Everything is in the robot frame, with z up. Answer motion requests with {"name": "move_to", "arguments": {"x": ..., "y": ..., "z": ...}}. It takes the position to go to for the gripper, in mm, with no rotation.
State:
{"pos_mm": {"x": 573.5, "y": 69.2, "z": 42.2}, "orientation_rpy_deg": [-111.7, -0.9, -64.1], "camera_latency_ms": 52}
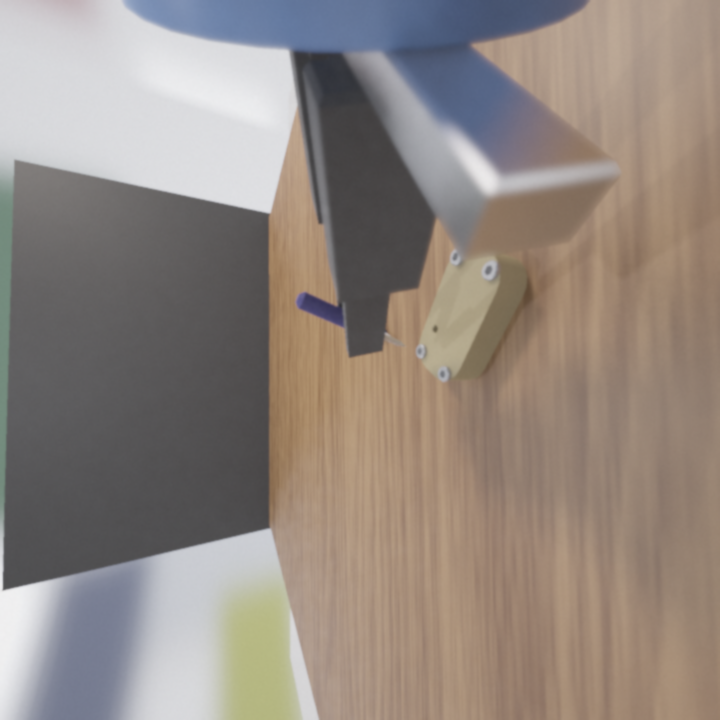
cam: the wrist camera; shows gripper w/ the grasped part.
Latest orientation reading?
[-111.7, -0.9, -64.1]

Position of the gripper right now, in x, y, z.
{"x": 573.5, "y": 69.2, "z": 42.2}

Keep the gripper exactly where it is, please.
{"name": "move_to", "arguments": {"x": 573.5, "y": 69.2, "z": 42.2}}
